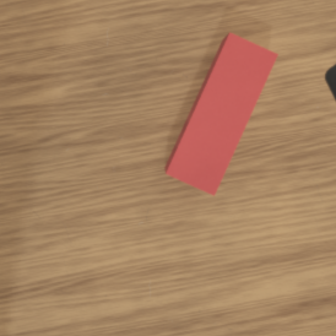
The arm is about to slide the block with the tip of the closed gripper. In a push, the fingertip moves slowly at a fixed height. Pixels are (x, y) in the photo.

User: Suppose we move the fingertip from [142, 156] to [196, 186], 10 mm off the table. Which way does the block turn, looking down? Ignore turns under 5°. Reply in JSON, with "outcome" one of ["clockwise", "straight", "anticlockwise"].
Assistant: {"outcome": "anticlockwise"}
